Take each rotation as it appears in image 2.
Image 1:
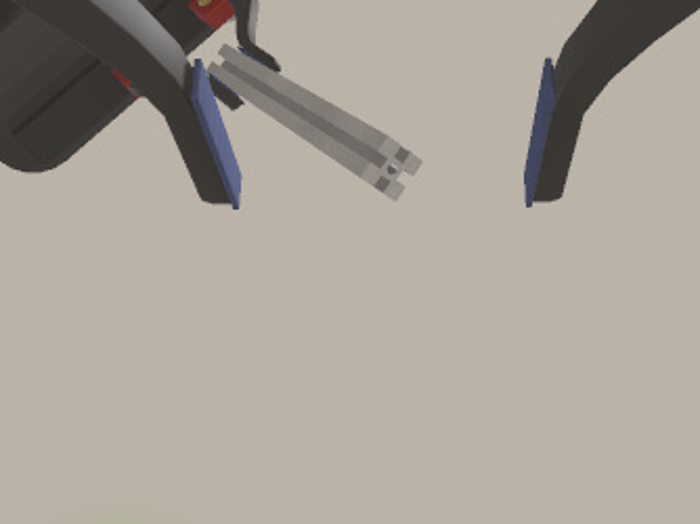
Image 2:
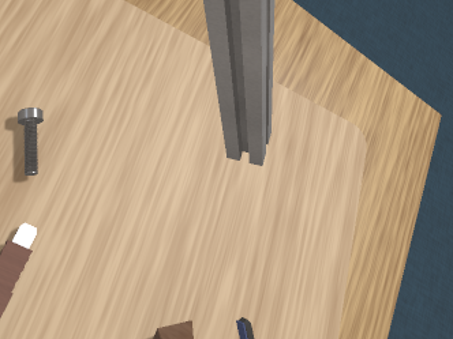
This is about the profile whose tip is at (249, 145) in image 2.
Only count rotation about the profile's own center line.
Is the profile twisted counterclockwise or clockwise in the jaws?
Clockwise
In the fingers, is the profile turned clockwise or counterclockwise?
Clockwise
